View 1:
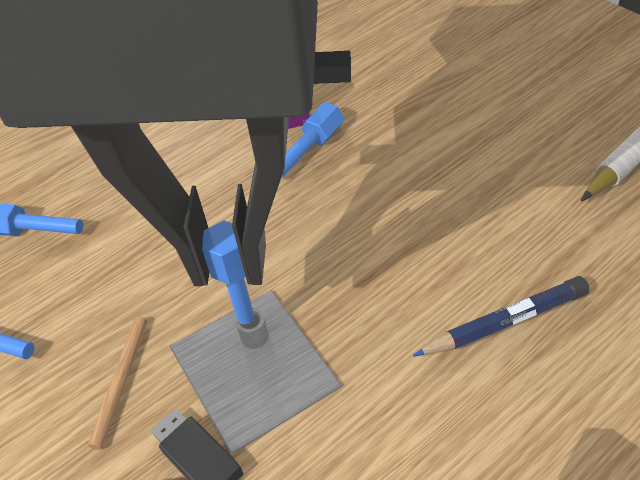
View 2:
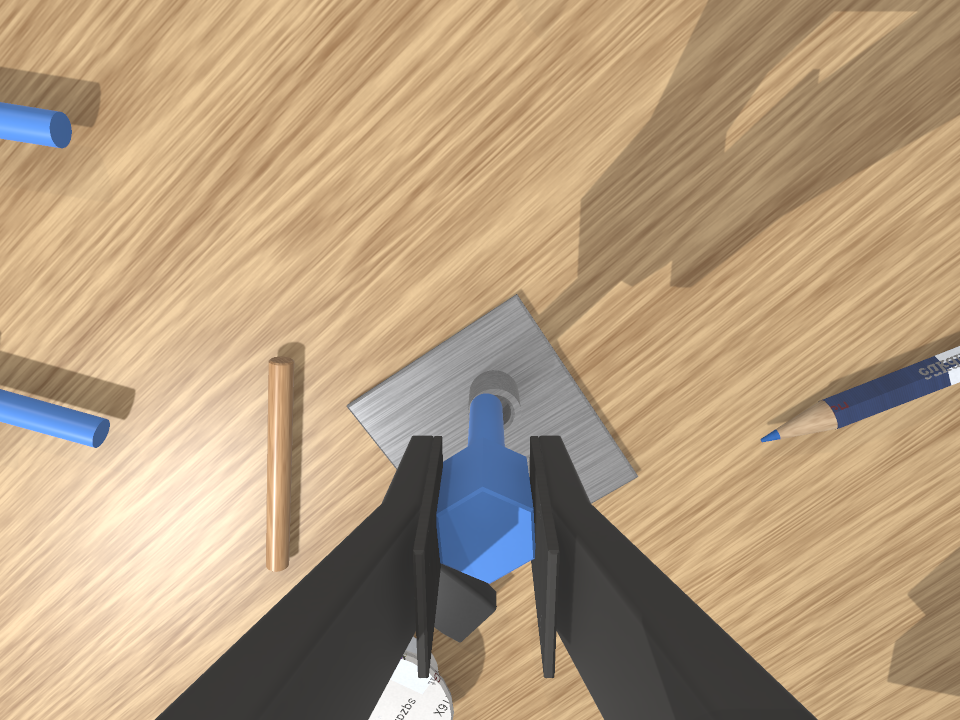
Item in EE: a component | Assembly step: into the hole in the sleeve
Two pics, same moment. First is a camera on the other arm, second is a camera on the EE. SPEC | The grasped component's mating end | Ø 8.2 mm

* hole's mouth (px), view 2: (494, 413)
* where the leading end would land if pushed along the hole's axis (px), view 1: (245, 317)
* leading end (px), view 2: (486, 408)
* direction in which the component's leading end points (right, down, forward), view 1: [0.08, 0.64, 0.77]
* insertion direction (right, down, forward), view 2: [0.00, -0.31, 0.95]
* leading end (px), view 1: (245, 316)
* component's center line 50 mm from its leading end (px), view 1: (226, 249)
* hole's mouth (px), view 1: (249, 319)
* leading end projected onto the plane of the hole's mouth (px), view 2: (486, 408)
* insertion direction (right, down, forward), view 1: [0.08, 0.64, 0.77]
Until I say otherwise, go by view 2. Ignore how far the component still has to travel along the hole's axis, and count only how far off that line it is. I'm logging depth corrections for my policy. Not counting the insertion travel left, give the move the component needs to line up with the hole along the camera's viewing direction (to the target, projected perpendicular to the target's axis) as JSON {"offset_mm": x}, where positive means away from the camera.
{"offset_mm": 1.5}
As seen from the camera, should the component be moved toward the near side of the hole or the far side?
far
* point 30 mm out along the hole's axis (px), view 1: (239, 281)
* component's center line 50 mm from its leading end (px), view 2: (486, 514)
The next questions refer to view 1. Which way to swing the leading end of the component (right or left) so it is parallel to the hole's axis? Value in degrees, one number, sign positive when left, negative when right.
0
